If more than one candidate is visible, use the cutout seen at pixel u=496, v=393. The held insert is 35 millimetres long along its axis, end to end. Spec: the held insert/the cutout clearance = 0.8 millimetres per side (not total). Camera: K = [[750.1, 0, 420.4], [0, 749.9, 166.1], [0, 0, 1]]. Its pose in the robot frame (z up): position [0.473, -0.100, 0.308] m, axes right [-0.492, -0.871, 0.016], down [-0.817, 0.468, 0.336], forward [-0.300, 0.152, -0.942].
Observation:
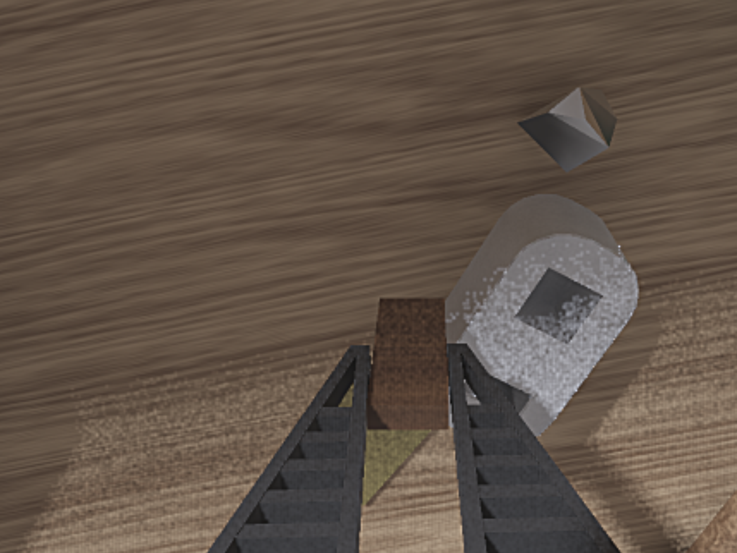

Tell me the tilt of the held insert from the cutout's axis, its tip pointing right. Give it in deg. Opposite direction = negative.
1
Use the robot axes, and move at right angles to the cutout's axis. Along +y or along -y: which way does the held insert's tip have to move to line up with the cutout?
-y
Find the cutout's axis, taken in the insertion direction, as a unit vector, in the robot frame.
[0.00, 0.00, -1.00]
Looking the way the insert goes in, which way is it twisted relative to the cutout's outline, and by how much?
Counterclockwise, 30°
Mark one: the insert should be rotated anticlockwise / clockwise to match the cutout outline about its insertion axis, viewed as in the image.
clockwise
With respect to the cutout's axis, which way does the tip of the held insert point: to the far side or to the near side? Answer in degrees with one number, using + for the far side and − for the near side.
1
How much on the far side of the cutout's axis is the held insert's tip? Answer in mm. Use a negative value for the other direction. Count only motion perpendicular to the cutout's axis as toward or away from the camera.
-24.3
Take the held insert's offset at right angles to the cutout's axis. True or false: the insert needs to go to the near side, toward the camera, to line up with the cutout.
False
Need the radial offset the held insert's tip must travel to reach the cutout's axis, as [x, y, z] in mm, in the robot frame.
[-28.5, -4.8, 0.0]
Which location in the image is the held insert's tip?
(412, 308)
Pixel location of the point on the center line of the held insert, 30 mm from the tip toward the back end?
(408, 398)
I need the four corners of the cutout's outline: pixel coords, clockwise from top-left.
(474, 369), (532, 396), (517, 417), (460, 390)
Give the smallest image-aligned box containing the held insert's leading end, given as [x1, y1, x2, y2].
[379, 297, 444, 318]
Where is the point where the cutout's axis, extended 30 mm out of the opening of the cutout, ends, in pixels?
(515, 497)
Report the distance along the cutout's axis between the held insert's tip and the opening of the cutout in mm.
1.9 mm
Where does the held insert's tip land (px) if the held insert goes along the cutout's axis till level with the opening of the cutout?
(412, 303)
